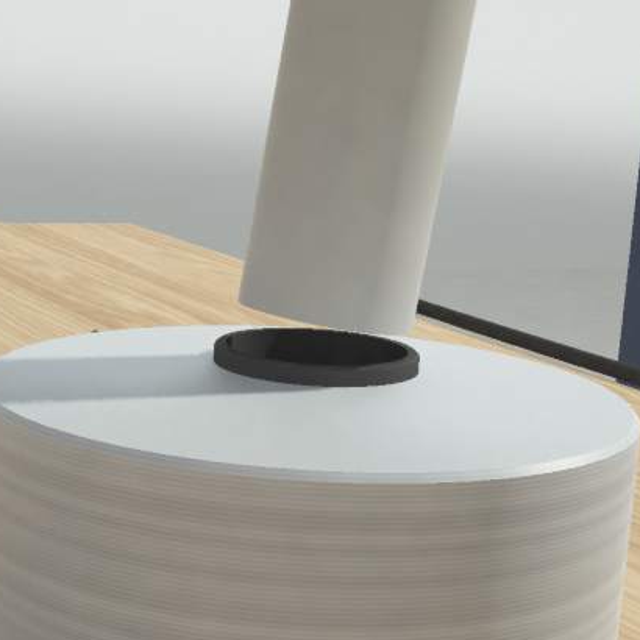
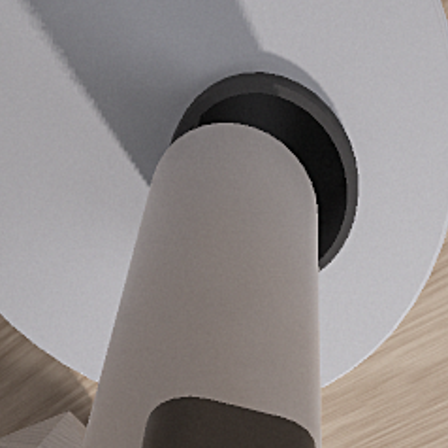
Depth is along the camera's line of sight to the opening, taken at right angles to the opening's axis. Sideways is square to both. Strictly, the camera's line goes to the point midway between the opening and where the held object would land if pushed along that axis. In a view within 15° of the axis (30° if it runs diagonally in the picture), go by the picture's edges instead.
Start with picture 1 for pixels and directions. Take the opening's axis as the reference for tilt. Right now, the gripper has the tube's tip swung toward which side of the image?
Left
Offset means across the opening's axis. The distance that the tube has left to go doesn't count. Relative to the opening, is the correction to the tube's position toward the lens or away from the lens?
Away from the lens
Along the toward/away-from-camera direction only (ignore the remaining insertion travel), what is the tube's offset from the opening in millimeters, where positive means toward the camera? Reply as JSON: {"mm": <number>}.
{"mm": 4}
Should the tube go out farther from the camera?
Yes
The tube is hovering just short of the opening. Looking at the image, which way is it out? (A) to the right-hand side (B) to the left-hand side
A
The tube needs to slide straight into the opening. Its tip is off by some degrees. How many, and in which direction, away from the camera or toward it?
3 degrees, toward the camera.
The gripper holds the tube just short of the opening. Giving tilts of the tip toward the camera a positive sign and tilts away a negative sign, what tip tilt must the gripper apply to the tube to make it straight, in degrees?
-3°
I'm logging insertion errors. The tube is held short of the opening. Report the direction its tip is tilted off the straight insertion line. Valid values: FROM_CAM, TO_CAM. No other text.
TO_CAM
